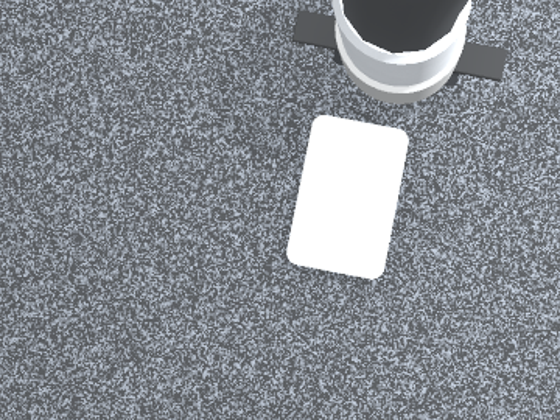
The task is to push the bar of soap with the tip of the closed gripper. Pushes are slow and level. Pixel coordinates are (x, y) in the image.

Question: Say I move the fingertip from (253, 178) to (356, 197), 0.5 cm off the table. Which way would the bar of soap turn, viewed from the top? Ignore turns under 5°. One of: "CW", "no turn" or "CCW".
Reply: no turn
